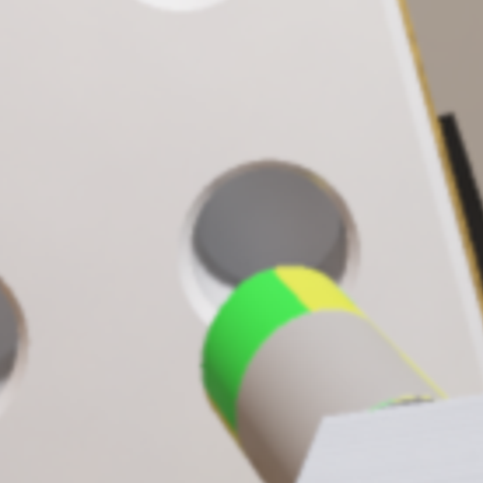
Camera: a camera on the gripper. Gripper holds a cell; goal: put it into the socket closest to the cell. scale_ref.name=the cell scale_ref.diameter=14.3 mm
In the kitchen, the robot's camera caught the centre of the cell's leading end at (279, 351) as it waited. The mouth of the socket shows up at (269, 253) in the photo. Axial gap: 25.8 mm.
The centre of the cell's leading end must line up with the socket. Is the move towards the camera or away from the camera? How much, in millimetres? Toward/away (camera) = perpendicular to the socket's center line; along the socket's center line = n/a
away, 0.7 mm
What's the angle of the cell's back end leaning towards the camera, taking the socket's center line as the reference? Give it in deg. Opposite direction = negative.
-2
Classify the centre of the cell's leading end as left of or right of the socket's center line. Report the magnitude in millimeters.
right, 0.8 mm
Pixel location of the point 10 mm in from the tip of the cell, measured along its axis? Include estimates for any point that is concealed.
(321, 402)
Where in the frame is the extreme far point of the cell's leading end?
(279, 437)
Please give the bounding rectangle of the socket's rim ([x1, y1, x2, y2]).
[190, 172, 348, 335]
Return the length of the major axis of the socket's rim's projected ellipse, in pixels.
164 px
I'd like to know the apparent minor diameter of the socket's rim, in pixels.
158 px
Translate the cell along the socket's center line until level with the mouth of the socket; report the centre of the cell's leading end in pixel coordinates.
(276, 246)
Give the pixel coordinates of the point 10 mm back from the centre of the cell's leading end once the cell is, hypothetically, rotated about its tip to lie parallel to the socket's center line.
(280, 402)
